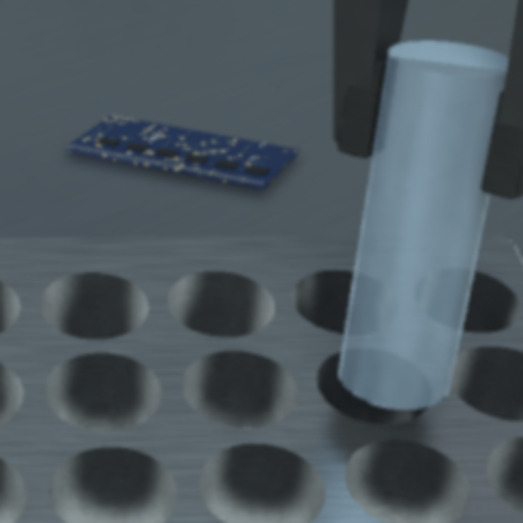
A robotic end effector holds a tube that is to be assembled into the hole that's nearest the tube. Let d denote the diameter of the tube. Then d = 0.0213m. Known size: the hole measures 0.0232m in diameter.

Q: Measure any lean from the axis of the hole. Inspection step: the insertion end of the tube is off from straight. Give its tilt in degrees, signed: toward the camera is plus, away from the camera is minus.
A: 11°

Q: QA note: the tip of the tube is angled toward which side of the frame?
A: Right

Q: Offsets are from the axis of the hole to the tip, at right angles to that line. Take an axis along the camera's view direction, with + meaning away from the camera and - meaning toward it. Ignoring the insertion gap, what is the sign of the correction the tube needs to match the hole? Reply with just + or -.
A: +

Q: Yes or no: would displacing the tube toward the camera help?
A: No

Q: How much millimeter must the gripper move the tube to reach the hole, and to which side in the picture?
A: 4 mm to the left
